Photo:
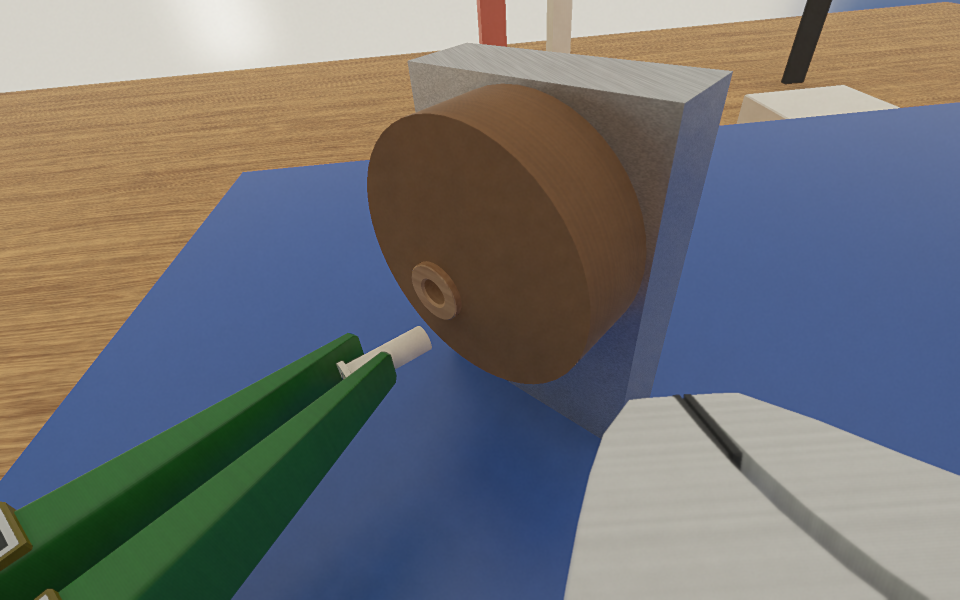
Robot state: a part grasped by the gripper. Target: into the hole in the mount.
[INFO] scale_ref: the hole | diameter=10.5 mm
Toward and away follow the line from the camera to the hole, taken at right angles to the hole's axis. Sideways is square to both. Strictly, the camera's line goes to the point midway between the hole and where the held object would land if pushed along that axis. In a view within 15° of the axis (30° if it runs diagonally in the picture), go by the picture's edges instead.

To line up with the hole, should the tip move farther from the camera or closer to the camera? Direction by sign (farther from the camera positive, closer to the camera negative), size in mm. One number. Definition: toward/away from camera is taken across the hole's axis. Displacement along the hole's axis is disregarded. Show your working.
Tip at (424, 337), hole at (432, 293)
Gap along the axis ≈ 8.2 mm
Pushed straight in, it lands at (440, 325)
Its miss has a component of 12.9 px farther from the camera
Scale that way ≈ 1.27 px/mm
Offset = 12.9 / 1.27 = 10.2 mm
Final answer: -10.2

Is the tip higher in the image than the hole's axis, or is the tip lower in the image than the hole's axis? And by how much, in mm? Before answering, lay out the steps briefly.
Tip at (424, 337), hole at (432, 293)
Gap along the axis ≈ 8.2 mm
Pushed straight in, it lands at (440, 325)
Its miss has a component of 30.5 px down in the image
Scale that way ≈ 2.71 px/mm
Offset = 30.5 / 2.71 = 11.3 mm
Final answer: 11.3 mm lower

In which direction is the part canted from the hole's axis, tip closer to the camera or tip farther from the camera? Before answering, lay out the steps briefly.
If it were straight, the part would be seen about 65° from end-on
It's seen about 74° from end-on
Its rear end leans 74 - 65 = 9° farther from the camera, so its tip points closer to the camera
Final answer: Closer

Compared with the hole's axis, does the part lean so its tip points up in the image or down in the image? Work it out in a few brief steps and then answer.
Tip at (424, 337)
10 mm back along its center line: (400, 350)
If it were straight, that would be at (404, 353)
The difference has a component of 3.9 px up in the image
At about 2.78 px/mm, that's 3.9 / 2.78 = 1.4 mm
Its rear end leans asin(1.4 / 10) = 8° that way, so its tip points down in the image
Final answer: Down
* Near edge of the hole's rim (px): (438, 288)
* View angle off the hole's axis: 61°
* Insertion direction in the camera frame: [0.67, -0.51, 0.54]
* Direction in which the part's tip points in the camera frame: [0.80, -0.43, 0.41]
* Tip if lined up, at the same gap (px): (415, 305)
